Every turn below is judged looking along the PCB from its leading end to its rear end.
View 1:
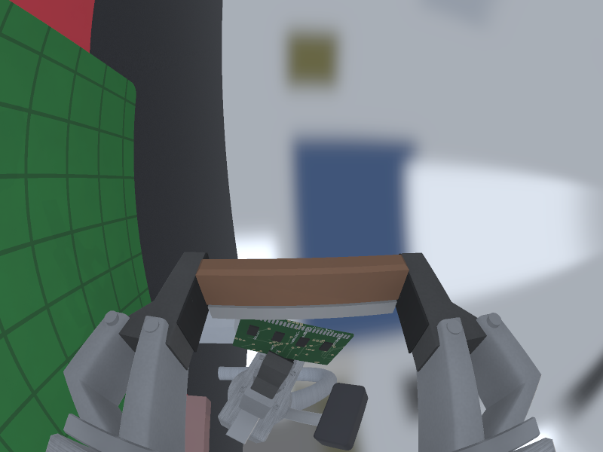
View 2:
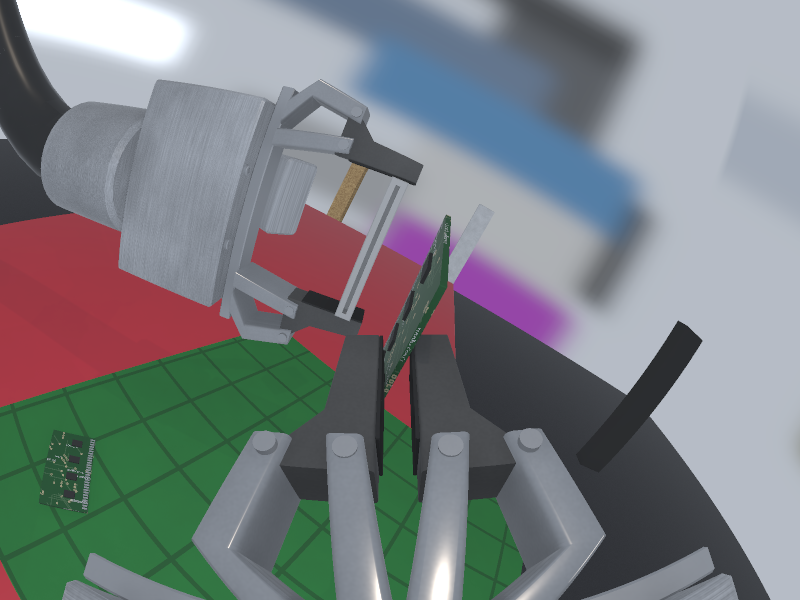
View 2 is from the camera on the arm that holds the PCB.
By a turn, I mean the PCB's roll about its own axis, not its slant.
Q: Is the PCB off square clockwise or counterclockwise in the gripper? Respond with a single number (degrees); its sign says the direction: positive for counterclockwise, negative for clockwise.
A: 19
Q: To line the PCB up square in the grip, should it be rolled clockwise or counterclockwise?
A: clockwise
